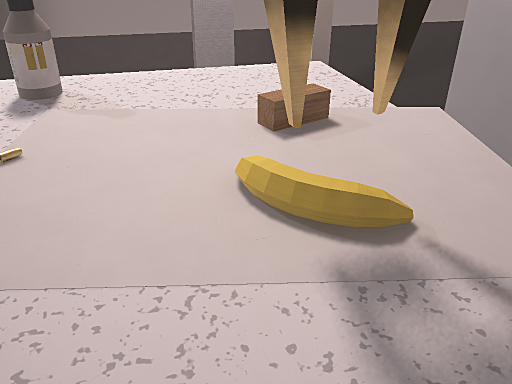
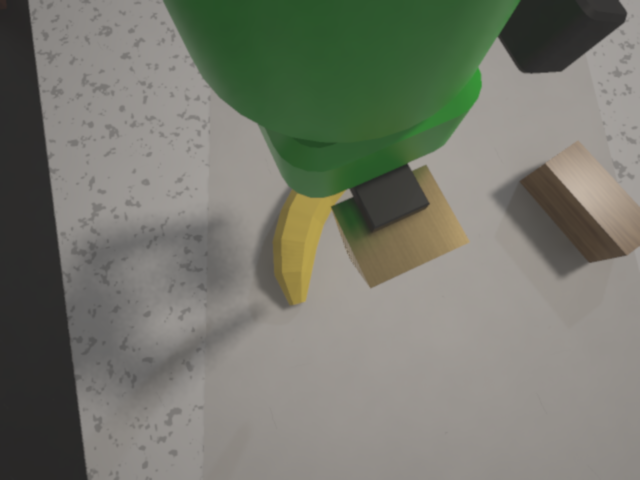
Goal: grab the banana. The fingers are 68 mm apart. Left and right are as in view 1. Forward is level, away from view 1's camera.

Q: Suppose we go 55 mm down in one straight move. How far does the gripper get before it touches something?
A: About 44 mm
